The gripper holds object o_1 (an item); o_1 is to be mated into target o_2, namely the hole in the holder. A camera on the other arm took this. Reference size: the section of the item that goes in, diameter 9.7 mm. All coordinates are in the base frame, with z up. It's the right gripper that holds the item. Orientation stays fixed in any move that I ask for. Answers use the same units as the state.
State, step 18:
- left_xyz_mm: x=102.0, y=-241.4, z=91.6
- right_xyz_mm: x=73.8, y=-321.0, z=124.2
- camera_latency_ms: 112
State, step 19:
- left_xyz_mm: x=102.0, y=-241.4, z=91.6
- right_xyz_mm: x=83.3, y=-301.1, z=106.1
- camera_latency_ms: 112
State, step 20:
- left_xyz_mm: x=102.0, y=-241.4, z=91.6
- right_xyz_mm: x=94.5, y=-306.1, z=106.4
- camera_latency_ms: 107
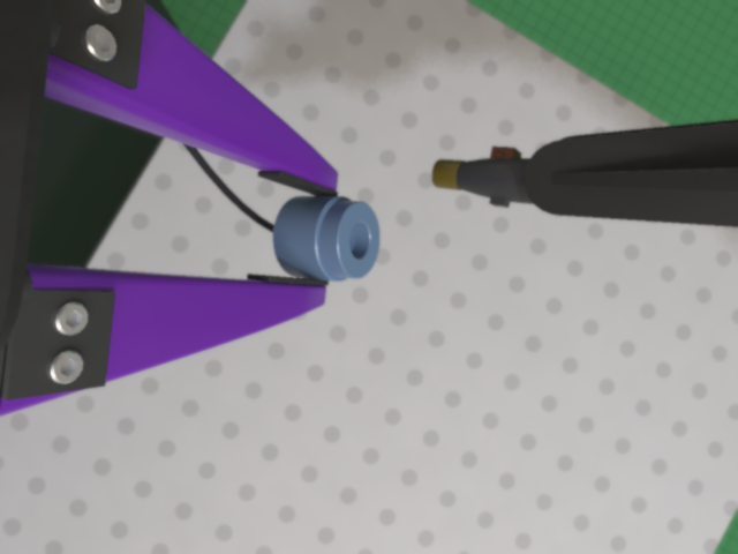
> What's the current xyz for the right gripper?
x=94.5, y=-306.1, z=106.4

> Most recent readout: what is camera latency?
107 ms

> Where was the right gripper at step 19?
x=83.3, y=-301.1, z=106.1
